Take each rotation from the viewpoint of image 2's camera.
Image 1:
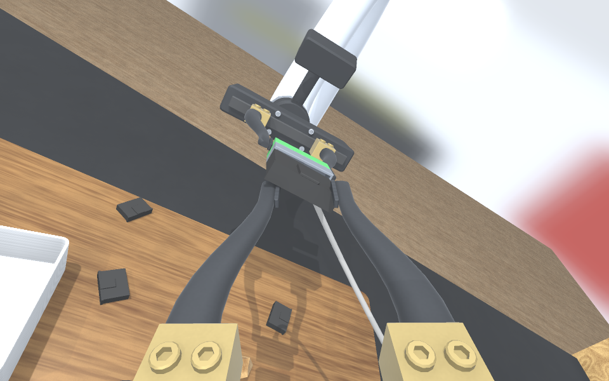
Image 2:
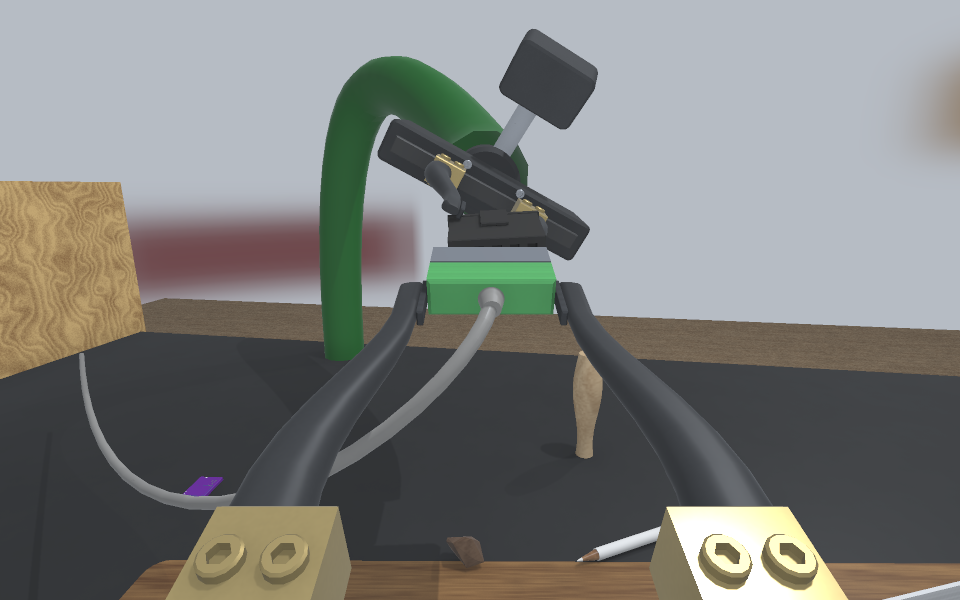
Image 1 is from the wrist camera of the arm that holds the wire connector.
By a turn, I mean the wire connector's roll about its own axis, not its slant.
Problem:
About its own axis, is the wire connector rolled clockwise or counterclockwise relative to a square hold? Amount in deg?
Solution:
Counterclockwise, 31°
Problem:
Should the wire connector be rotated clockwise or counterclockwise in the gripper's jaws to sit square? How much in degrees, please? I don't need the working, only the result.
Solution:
Clockwise, 31°
